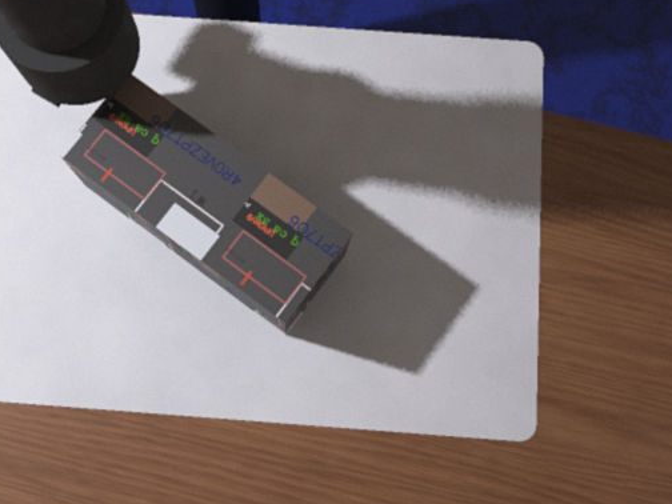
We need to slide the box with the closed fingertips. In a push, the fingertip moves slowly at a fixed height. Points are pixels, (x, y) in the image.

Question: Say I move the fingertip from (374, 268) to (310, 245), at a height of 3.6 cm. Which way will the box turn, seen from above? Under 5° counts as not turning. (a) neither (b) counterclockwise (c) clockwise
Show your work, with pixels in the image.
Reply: In the image, it goes mostly left.
The center of mass is at (209, 208).
The push's line passes through the center of mass.
Pushing left, through the center of mass, slides it with almost no turn.
Answer: a
